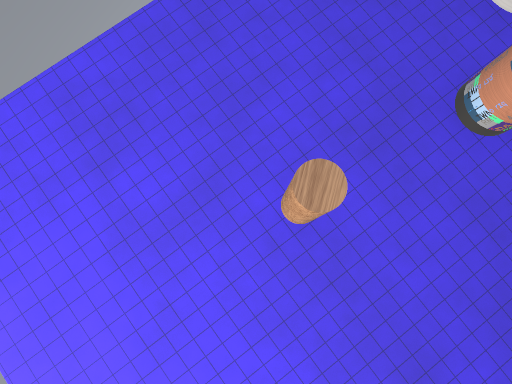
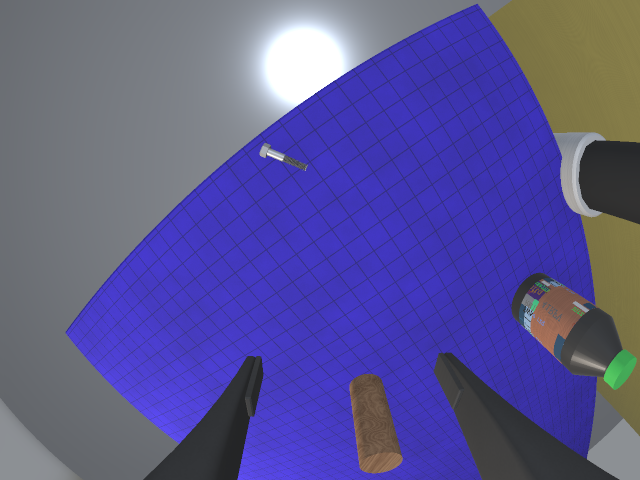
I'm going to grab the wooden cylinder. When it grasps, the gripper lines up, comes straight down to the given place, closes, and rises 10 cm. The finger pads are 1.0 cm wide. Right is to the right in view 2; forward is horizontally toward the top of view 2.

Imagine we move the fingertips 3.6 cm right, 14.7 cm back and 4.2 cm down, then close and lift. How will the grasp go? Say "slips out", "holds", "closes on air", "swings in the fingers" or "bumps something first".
holds

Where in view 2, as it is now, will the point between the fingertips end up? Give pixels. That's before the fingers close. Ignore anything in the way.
(378, 460)

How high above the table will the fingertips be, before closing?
9.4 cm

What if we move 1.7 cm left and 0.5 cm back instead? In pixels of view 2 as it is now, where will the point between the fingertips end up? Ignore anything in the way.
(309, 377)

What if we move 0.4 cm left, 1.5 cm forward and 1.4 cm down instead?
(341, 319)

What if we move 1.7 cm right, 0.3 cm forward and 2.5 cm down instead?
(382, 326)

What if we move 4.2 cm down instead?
(343, 314)
